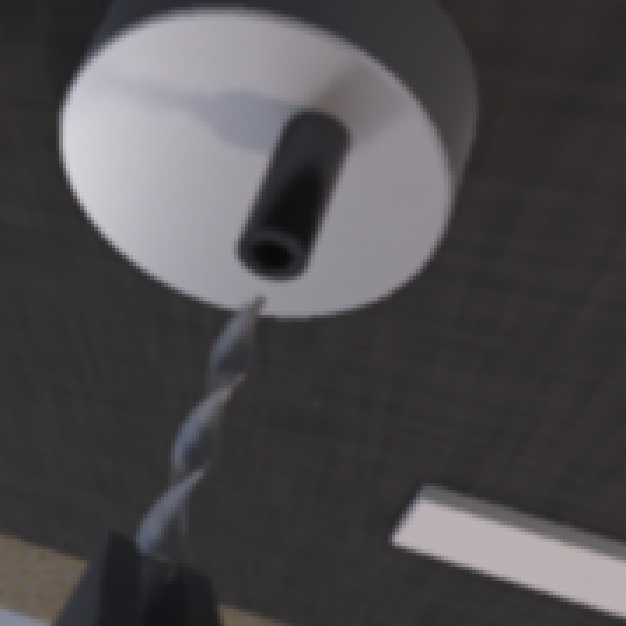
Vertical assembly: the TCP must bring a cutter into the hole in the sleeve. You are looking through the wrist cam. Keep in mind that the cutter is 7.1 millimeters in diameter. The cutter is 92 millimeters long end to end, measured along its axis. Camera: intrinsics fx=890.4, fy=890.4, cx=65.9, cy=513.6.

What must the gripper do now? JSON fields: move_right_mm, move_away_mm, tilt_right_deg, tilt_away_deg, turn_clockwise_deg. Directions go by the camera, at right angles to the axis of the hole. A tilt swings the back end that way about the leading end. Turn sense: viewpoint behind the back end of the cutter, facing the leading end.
{"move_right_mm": 0.0, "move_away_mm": 0.3, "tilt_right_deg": 1, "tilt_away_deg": -1, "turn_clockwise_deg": 0}

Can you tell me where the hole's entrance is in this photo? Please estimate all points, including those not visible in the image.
[271, 257]

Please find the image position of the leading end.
[253, 304]

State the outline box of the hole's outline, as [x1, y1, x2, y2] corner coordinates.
[250, 242, 292, 272]

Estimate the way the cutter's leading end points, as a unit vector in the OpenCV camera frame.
[0.38, -0.87, 0.30]

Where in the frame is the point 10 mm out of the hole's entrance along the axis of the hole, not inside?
[254, 301]

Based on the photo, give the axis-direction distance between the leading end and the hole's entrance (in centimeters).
1.11 cm

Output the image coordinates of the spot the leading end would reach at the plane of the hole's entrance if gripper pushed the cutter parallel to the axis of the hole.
[271, 256]

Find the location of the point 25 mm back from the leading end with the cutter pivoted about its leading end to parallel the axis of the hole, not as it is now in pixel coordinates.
[208, 422]
